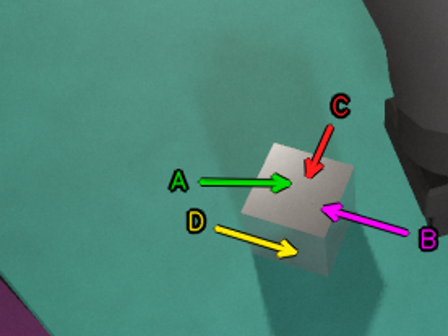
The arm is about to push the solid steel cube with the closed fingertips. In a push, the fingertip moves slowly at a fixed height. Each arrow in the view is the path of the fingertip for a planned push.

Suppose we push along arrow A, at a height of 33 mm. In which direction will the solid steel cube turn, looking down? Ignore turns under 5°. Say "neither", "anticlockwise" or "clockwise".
clockwise
